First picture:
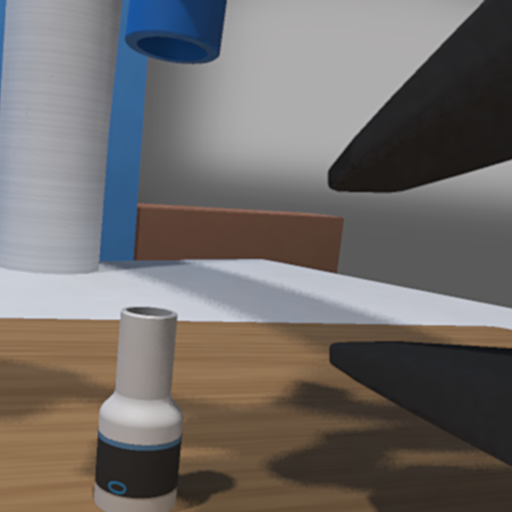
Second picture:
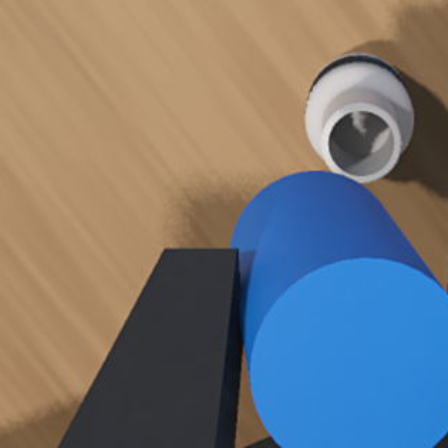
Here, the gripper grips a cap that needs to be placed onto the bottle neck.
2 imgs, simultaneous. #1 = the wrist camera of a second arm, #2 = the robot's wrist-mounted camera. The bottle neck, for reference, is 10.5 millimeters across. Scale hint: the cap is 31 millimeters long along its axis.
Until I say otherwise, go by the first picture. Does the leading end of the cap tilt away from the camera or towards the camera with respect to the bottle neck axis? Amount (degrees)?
7 degrees towards
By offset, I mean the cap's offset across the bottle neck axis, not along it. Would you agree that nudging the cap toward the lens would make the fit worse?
Yes
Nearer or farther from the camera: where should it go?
farther
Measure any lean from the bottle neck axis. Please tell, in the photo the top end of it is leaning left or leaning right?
right
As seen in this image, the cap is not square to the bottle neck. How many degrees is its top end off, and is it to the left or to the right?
3 degrees, to the right
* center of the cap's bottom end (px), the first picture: (172, 49)
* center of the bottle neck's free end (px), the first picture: (149, 311)
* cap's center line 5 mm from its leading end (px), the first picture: (176, 18)
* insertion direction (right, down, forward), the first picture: [-0.09, 0.97, 0.20]
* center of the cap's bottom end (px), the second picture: (313, 252)
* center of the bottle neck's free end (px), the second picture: (361, 143)
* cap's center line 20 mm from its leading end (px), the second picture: (341, 319)
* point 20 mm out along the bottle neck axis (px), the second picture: (363, 174)
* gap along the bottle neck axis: 45 mm
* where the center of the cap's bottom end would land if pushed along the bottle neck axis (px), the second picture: (322, 161)
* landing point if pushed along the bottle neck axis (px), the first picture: (151, 317)
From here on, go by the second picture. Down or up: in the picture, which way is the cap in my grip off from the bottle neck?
down
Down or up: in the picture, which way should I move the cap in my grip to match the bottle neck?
up
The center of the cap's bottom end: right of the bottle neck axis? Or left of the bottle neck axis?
left
